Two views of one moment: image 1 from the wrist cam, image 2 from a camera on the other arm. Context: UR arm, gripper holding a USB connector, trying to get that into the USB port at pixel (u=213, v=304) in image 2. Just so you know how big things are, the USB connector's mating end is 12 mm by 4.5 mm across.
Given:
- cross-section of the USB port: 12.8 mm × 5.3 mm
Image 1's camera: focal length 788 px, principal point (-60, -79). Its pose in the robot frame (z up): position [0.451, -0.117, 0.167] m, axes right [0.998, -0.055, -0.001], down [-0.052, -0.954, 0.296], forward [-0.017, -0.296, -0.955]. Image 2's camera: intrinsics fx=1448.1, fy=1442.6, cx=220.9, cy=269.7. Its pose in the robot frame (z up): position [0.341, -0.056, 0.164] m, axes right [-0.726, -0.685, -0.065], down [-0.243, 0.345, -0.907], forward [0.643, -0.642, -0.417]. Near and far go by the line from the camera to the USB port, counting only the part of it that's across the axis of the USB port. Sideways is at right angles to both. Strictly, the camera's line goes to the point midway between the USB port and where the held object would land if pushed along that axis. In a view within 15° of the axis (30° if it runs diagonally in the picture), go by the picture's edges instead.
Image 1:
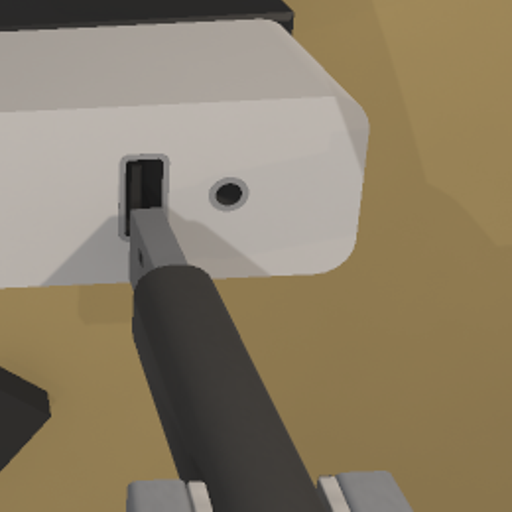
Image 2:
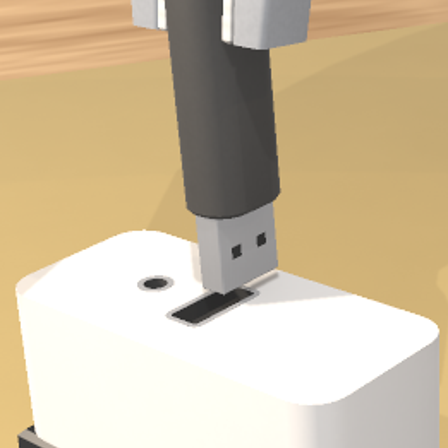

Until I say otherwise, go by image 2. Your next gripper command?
Move the USB connector 4.4 mm left and 4.1 mm to the near side. Then slide it straight in.
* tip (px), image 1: (144, 243)
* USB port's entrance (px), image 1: (143, 198)
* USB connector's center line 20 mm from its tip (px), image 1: (192, 360)
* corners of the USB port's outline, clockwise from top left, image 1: (125, 160), (163, 158), (161, 235), (124, 236)
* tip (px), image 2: (240, 277)
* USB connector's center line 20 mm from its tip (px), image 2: (229, 150)
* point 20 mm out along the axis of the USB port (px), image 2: (203, 176)
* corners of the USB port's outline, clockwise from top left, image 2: (169, 315), (229, 284), (255, 293), (195, 325)
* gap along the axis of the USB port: 2.0 mm
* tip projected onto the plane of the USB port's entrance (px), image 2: (241, 290)
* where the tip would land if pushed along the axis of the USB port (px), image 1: (141, 233)

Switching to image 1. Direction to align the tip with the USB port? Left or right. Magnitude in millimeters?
2.0 mm right

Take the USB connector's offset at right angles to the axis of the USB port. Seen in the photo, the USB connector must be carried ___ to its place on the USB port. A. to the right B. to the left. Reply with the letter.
A
